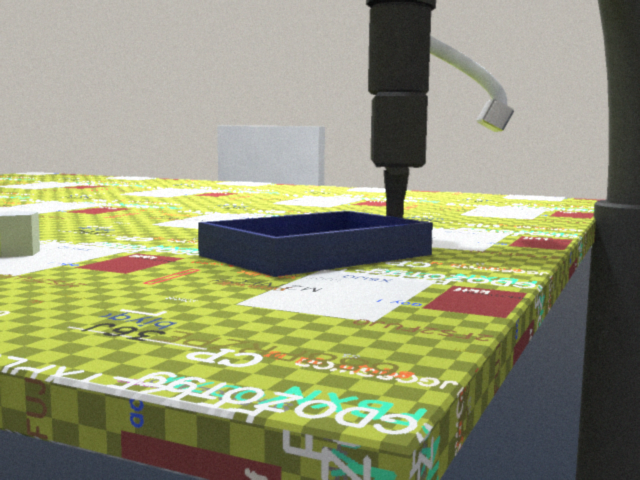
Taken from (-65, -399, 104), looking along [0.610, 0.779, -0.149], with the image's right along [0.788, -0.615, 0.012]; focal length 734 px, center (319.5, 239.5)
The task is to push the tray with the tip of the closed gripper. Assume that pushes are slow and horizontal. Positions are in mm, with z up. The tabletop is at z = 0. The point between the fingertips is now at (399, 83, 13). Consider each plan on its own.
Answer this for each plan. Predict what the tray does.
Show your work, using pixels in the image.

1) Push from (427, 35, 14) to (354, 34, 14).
Center of mass: (316, 245)
Path: (454, 233) to (395, 240)
Looking along the push, its line passes 42 mm left of the center of mass.
Pushing on the left turns it clockwise.
Answer: It slides, and turns clockwise by about 15° (seen from above).

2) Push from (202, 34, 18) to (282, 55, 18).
Center of mass: (316, 245)
Path: (238, 251) to (312, 238)
Looking along the push, its line passes 16 mm right of the center of mass.
Pushing on the right turns it counterclockwise.
Answer: It slides, and turns counterclockwise by about 10° (seen from above).

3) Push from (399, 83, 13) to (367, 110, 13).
Center of mass: (316, 245)
Path: (394, 229) to (348, 229)
Looking along the push, its line passes 67 mm right of the center of mass.
Pushing on the right turns it counterclockwise.
Answer: It slides, and turns counterclockwise by about 15° (seen from above).
